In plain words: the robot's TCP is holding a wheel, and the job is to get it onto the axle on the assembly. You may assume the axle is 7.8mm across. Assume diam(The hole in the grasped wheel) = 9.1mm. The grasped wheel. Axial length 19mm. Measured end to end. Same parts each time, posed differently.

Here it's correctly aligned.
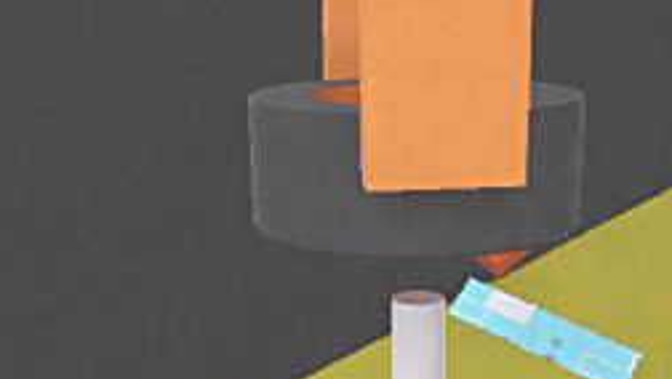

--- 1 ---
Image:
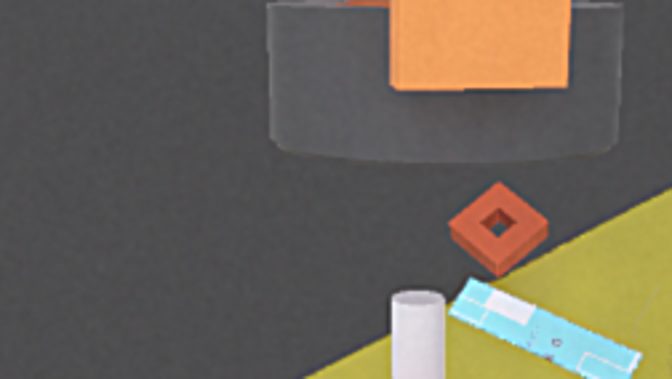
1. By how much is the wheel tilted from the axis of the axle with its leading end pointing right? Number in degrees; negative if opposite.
-0.4
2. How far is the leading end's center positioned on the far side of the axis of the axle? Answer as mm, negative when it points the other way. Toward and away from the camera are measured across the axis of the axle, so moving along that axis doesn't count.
-6.1

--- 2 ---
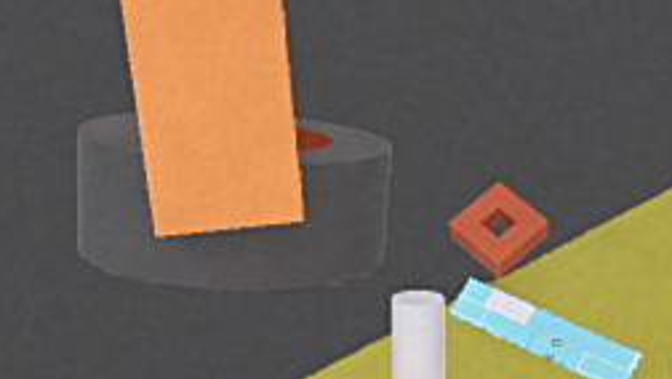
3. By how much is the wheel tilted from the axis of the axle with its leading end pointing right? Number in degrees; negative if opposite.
-4.8
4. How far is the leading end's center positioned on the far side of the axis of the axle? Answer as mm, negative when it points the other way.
+13.8

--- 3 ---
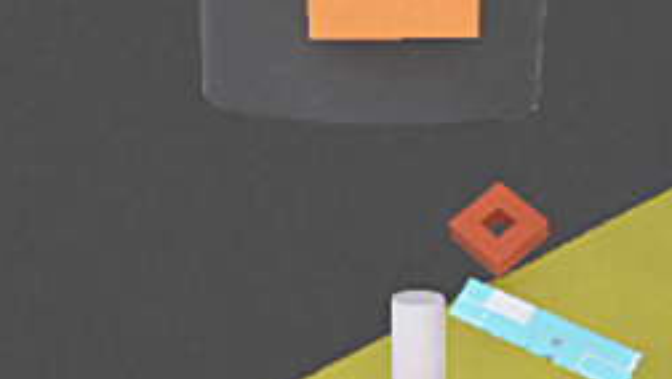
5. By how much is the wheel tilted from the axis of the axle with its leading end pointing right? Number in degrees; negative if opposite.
-2.3
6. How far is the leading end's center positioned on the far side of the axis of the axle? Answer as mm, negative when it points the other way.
+0.3

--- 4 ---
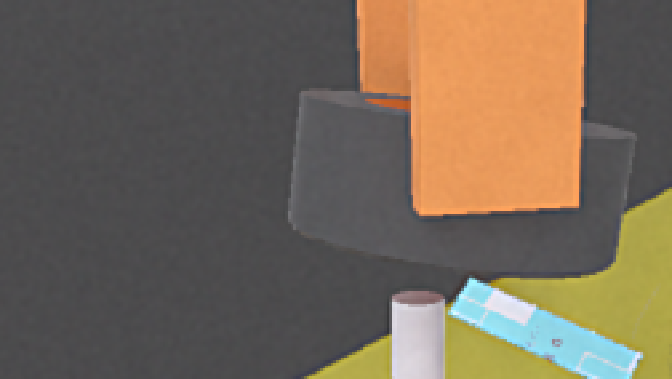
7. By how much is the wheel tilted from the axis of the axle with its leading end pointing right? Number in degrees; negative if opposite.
-7.3
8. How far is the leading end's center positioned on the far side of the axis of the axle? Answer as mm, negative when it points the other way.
-2.5

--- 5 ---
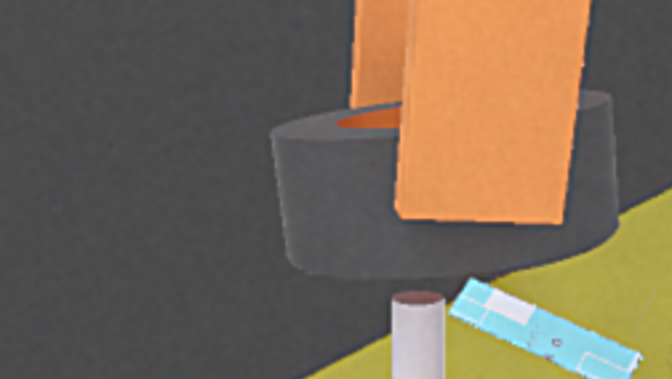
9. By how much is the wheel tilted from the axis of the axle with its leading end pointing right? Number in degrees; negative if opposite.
+5.8
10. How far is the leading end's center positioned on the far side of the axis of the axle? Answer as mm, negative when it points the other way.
-4.1

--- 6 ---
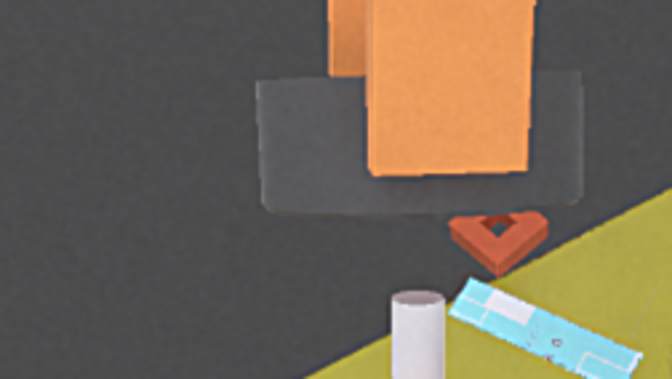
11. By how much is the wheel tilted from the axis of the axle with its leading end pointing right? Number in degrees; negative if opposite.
+1.5
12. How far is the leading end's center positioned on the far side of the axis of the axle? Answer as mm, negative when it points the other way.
+3.5

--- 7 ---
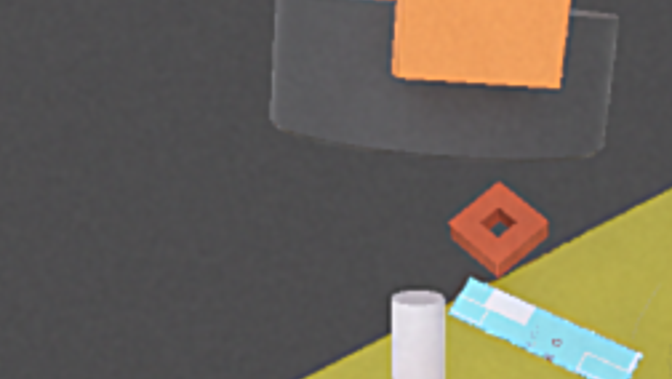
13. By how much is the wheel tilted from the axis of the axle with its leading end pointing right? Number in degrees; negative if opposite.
-4.8
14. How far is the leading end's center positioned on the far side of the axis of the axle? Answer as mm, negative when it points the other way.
-0.2
